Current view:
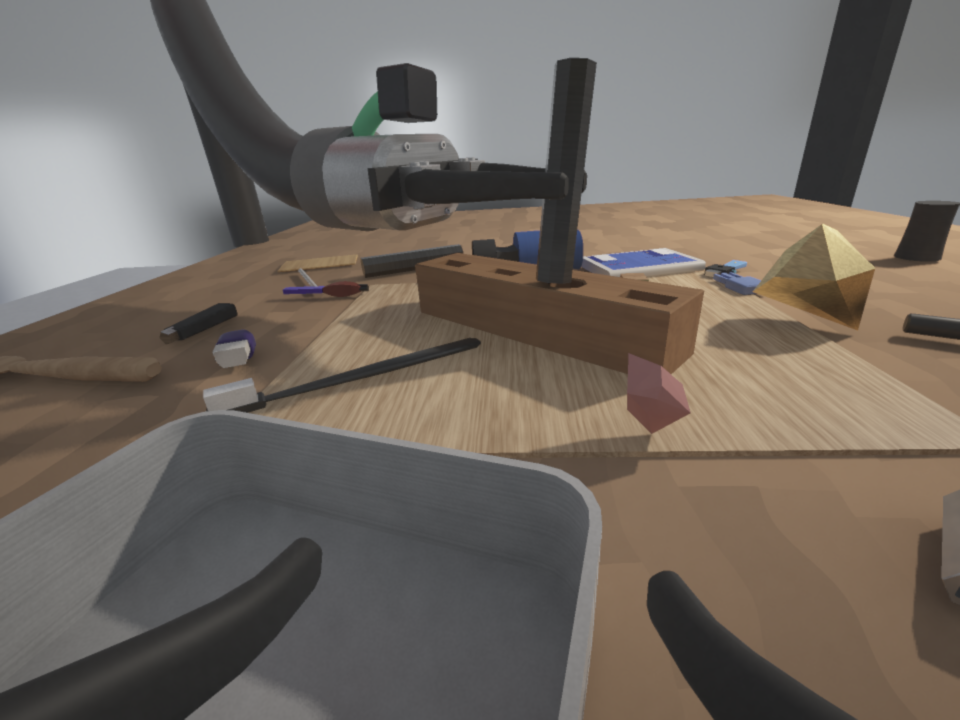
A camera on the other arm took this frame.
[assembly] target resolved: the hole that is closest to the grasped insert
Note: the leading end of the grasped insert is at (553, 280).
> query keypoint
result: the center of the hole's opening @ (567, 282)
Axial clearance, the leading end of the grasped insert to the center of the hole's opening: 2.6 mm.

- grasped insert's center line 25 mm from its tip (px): (557, 234)
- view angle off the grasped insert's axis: 80.9°
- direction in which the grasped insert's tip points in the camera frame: [-0.05, 0.94, 0.34]
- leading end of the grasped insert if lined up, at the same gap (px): (567, 278)
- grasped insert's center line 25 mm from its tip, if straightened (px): (553, 235)
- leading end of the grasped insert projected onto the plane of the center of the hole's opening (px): (553, 284)
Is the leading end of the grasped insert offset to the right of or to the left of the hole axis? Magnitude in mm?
7.9 mm left
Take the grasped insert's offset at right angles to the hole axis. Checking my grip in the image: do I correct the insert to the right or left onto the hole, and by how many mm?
Right, 7.9 mm
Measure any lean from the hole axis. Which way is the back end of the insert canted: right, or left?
It's canted right.
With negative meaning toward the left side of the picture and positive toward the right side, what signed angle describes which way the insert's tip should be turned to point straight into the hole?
+4.8°
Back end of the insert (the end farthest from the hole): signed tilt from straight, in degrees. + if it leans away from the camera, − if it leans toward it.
6.5°
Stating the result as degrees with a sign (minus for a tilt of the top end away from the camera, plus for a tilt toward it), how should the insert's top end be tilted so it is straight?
+6.5°
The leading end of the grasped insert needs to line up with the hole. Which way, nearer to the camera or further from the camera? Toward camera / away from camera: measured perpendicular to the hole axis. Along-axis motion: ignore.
further
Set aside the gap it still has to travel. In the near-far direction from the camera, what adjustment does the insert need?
Move it farther from the camera.
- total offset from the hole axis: 8.7 mm
